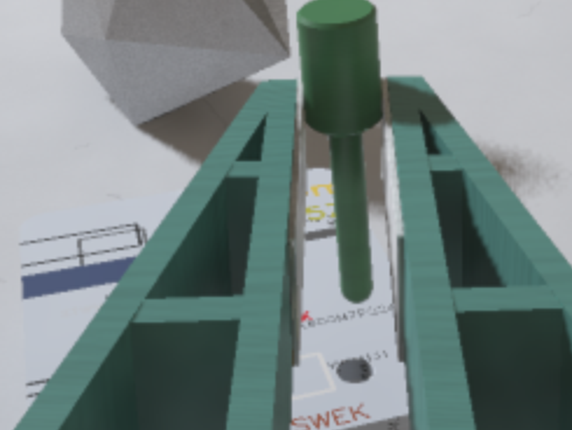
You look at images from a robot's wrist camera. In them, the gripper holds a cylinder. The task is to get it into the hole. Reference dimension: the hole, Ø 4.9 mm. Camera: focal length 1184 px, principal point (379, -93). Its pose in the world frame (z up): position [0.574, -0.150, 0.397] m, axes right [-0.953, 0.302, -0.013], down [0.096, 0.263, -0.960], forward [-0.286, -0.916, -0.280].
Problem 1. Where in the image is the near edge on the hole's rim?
(355, 382)
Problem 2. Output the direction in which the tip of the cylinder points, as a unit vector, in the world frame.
[-0.05, -0.02, -1.00]
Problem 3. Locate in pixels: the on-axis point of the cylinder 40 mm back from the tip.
(336, 16)
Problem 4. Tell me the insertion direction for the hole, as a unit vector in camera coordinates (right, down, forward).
[0.01, 0.96, 0.28]
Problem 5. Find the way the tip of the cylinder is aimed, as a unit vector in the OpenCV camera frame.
[0.06, 0.95, 0.31]
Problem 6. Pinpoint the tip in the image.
(357, 300)
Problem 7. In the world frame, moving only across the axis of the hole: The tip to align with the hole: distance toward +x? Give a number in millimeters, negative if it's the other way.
0.5
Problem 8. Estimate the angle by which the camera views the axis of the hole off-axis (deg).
52°
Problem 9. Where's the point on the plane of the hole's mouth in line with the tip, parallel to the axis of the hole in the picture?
(359, 369)
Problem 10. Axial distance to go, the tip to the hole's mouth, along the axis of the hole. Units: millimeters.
10.7 mm
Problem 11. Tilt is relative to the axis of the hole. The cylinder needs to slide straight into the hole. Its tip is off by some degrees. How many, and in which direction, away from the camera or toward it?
2 degrees, away from the camera.
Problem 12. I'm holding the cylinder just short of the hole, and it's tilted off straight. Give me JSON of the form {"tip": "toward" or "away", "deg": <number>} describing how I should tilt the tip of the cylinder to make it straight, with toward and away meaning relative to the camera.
{"tip": "toward", "deg": 2}
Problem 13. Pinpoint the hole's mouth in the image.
(355, 370)
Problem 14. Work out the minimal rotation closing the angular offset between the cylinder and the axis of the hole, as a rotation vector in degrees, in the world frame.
[1, -3, 0]
